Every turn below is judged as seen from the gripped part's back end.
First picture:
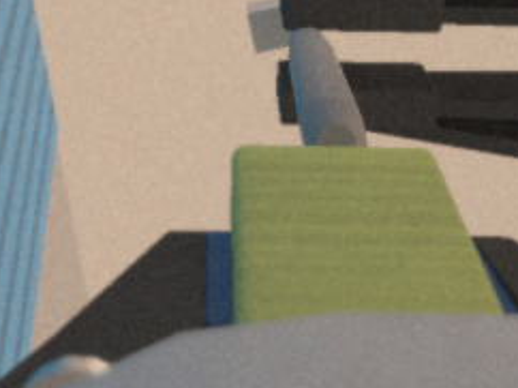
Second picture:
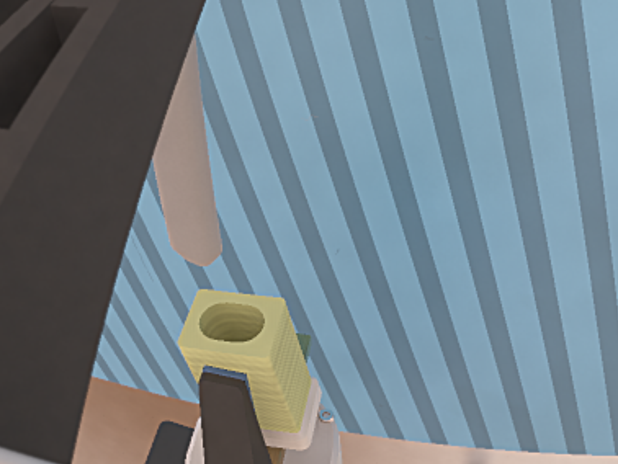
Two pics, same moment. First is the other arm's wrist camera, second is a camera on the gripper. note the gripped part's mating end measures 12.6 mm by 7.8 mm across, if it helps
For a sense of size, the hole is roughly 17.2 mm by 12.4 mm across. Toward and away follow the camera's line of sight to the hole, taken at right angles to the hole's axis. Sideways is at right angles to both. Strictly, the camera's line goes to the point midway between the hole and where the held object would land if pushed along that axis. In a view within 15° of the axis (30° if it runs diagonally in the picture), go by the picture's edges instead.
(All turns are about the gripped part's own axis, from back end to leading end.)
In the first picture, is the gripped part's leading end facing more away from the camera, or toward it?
Toward
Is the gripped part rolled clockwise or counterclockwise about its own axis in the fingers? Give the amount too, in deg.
Clockwise, 14 degrees
